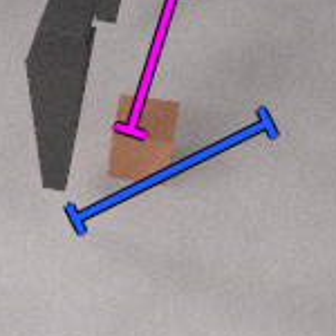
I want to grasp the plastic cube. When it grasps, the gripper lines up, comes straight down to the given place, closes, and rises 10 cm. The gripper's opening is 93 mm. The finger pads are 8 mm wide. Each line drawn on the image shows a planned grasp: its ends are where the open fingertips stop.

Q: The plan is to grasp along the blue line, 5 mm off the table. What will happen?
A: It slips out as the fingers close.
